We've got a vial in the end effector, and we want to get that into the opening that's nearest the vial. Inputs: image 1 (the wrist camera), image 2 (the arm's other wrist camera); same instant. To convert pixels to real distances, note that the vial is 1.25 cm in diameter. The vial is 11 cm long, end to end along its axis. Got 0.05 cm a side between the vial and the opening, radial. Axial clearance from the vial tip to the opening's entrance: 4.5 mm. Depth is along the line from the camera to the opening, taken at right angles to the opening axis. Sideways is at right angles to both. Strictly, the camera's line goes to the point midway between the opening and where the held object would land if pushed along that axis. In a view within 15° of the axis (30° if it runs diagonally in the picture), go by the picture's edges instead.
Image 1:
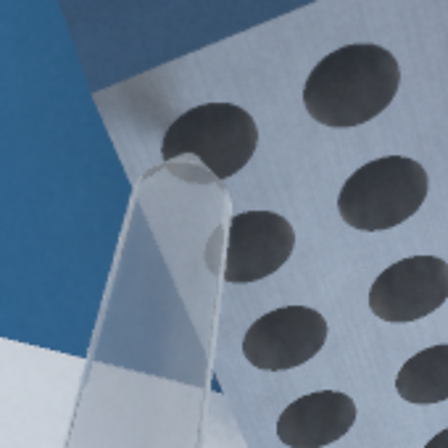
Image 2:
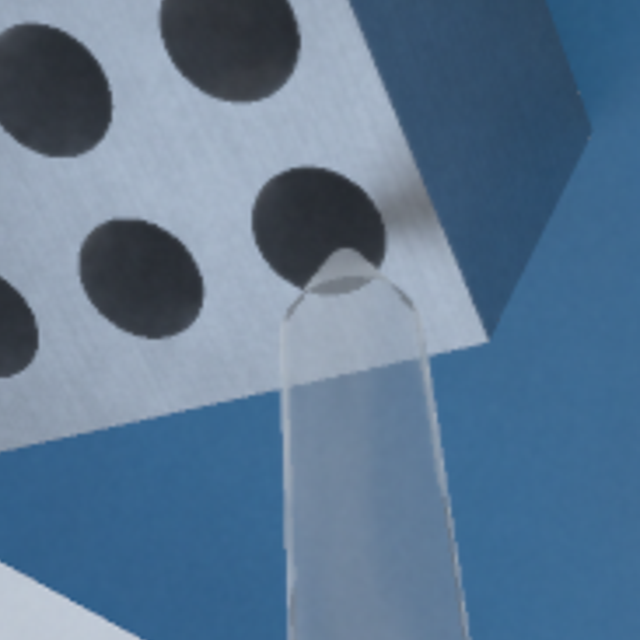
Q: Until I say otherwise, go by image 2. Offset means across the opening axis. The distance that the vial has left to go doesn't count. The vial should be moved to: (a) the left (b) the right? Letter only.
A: a

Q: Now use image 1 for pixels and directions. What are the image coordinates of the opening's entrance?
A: [209, 143]

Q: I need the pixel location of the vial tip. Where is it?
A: [188, 163]

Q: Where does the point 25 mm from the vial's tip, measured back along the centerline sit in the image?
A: [168, 267]

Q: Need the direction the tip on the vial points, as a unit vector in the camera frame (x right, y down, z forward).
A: [0.21, -0.39, 0.90]

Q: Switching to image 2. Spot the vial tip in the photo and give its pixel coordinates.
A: [345, 262]

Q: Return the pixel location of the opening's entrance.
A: [318, 232]

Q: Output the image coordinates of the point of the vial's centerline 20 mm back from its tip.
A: [357, 399]

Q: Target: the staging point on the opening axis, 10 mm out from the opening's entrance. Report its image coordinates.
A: [282, 279]

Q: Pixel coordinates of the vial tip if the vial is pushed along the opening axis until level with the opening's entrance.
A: [360, 241]

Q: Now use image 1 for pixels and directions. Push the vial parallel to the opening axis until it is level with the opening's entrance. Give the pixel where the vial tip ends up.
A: [180, 143]
